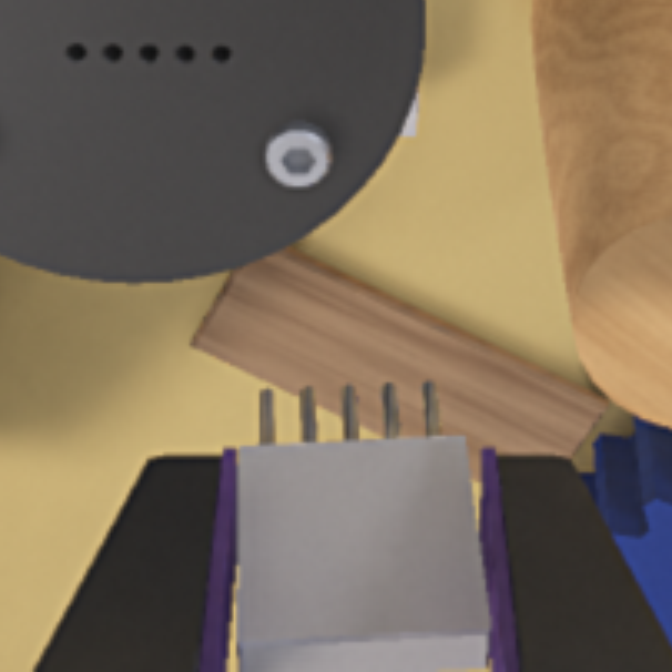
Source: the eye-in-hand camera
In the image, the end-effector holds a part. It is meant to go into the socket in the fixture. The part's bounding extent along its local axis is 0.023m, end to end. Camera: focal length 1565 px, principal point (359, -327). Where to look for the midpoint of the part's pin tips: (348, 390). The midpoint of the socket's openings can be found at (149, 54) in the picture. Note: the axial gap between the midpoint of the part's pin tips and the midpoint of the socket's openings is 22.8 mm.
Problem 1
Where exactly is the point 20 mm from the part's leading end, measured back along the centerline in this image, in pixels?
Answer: (361, 616)
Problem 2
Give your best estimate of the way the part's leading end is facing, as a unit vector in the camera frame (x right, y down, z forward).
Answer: [-0.06, -0.43, 0.90]
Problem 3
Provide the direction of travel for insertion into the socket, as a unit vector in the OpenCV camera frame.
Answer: [0.00, -0.30, 0.95]
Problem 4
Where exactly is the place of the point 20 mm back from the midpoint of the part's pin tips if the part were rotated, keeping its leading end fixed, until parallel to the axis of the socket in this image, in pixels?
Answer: (346, 588)
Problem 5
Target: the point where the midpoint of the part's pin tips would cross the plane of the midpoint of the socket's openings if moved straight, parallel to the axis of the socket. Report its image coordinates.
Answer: (349, 223)
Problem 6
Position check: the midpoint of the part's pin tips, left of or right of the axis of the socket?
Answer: Right
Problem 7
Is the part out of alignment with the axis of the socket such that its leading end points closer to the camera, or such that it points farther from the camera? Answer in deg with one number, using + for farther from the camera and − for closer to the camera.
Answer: -8
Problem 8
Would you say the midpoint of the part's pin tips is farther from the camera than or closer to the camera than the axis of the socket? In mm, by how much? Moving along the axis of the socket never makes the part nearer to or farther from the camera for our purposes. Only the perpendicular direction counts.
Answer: Farther, 16.7 mm
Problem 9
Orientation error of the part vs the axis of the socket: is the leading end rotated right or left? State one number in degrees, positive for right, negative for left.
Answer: -4
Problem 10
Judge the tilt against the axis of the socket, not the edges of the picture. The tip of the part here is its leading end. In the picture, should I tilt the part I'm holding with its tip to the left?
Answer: No
